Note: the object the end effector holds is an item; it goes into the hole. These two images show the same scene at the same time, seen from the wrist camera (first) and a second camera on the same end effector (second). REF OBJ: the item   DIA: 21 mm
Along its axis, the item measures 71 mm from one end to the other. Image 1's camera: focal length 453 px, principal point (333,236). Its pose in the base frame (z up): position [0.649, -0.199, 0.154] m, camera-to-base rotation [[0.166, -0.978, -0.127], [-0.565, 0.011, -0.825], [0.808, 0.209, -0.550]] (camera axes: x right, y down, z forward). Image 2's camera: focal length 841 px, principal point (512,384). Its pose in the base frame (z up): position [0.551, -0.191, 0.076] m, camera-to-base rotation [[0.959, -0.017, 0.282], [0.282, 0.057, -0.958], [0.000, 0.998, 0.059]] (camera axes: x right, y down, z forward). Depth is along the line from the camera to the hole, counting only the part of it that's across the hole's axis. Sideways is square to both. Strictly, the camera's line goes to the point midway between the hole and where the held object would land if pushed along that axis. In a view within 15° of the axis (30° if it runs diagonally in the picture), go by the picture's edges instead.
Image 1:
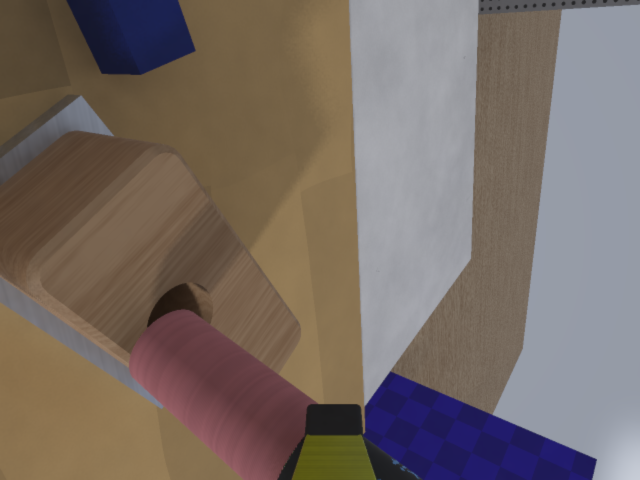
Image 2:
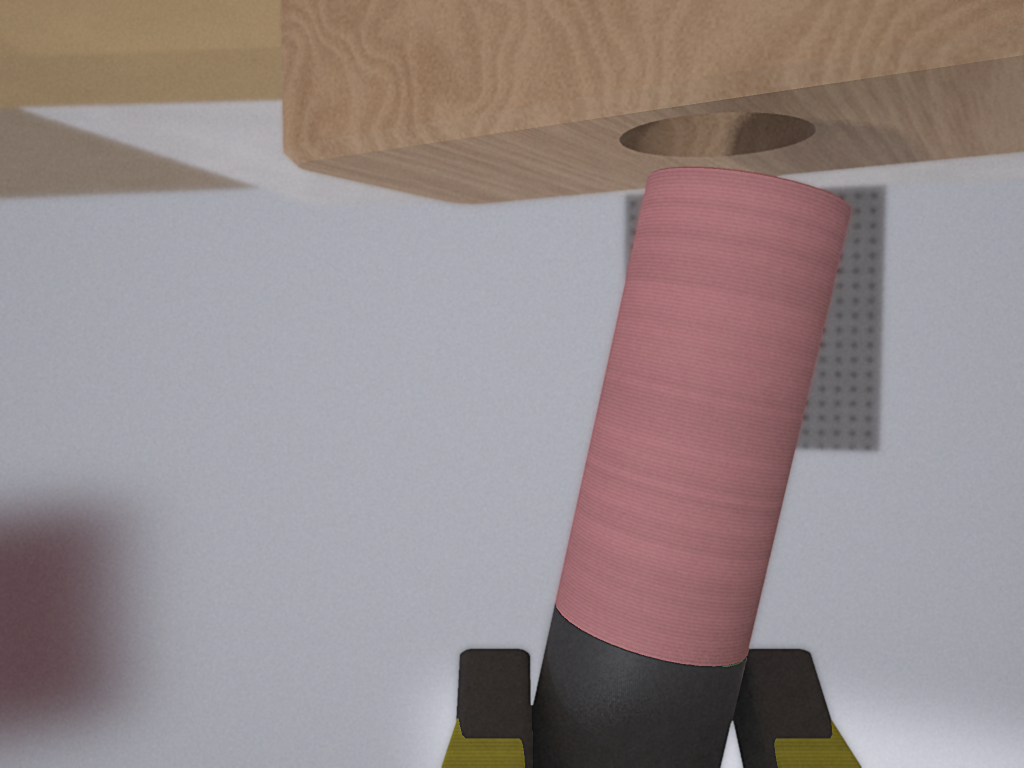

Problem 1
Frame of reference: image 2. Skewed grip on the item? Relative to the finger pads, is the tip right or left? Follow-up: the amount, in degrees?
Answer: 12° right
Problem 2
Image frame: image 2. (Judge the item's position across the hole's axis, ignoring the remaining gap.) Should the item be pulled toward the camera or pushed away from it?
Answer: pushed
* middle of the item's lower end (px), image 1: (165,345)
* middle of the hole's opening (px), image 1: (182,320)
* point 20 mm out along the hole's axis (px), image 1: (229,344)
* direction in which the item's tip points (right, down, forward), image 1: [-0.79, -0.40, 0.46]
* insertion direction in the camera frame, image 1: [-0.81, -0.21, 0.55]
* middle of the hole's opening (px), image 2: (715,137)
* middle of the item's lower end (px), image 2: (747,192)
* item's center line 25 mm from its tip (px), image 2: (694,425)
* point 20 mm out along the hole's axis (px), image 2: (712,308)
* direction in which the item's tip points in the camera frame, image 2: [0.21, -0.98, -0.06]
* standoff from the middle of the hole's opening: 8.2 mm
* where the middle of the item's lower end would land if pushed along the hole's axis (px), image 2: (748,112)
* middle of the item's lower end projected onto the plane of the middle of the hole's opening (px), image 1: (147,335)
